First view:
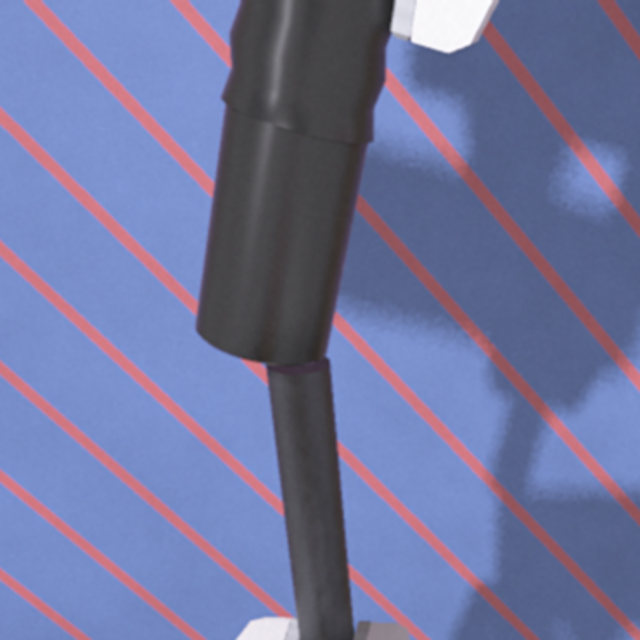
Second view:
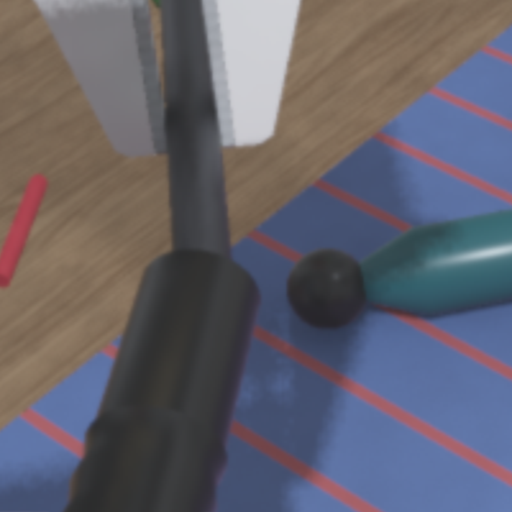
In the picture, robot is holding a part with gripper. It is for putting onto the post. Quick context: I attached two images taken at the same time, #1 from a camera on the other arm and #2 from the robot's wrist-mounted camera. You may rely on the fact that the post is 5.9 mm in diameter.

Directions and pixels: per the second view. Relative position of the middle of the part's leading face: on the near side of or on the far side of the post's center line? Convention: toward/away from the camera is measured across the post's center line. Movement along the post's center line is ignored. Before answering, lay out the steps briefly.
The second view: leading end at (201, 290), post at (206, 319)
The first view: leading end at (262, 341), post at (298, 363)
Let g be the gap along the axis, d the offset away from the second view's camera, and s the offset to the right in the second view
s ≈ -0.3 mm
In the second view it looks -2.6 mm out along the axis: 0.66 g + 0.75 d = -2.6
In the first view it looks 2.0 mm out along the axis: 0.93 g + 0.34 d + 0.14 s = 2.0
Solving: g = 5.1 mm, d = -8.0 mm
Answer: near side

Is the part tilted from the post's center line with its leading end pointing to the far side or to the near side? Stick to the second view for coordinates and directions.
near side

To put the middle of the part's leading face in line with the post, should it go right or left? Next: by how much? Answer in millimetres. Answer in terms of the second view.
right, 0.3 mm

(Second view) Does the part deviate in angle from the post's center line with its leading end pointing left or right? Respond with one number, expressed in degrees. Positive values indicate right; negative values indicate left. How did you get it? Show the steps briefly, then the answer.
Leading end at (201, 290)
20 mm back along its center line: (152, 467)
If it were straight, that would be at (213, 453)
The difference has a component of 62.5 px left
At about 13.06 px/mm, that's 62.5 / 13.06 = 4.8 mm
Its back end leans asin(4.8 / 20) = 14° that way, so its leading end points right
Answer: 14

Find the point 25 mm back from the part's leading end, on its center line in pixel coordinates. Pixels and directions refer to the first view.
(314, 29)

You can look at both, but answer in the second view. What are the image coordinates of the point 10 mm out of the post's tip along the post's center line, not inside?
(212, 392)

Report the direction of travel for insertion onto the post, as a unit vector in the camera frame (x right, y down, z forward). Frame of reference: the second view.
[-0.22, -0.63, 0.74]

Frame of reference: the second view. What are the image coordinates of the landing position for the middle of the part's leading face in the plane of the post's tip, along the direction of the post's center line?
(199, 254)

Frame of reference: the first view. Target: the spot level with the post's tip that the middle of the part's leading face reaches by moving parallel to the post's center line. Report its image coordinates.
(269, 396)

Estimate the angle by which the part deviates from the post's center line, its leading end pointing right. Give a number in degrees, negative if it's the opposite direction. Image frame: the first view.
-15

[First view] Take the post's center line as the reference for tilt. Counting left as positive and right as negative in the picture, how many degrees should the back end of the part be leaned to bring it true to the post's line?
15°
